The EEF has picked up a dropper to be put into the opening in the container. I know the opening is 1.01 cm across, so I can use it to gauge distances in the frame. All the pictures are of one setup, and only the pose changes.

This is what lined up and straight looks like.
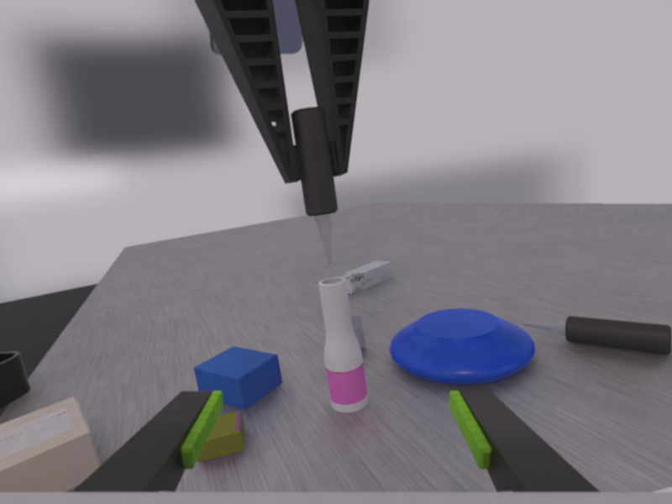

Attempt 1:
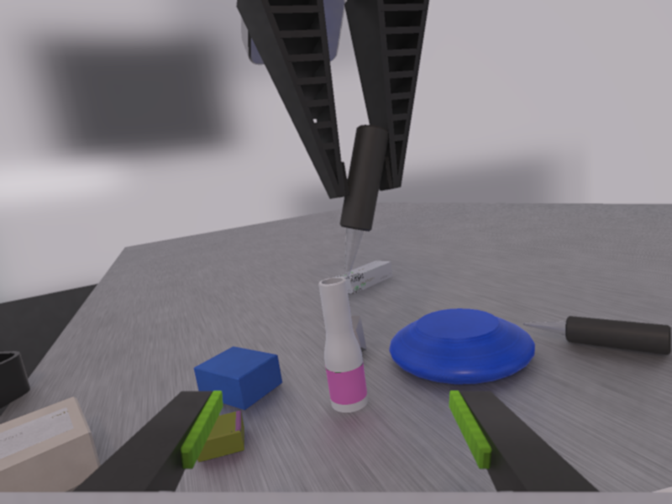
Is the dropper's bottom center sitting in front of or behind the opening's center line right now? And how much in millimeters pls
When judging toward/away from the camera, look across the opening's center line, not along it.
In front, 3.5 mm
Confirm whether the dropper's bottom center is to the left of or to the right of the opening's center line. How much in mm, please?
Right, 6.5 mm
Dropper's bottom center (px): (346, 278)

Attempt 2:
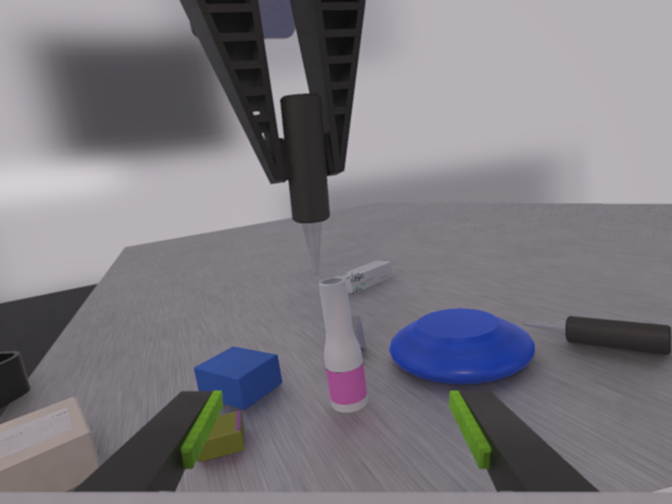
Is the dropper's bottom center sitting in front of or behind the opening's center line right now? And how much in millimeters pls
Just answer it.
In front, 23.8 mm
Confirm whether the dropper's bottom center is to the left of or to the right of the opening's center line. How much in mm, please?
Left, 6.2 mm
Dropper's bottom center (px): (316, 275)
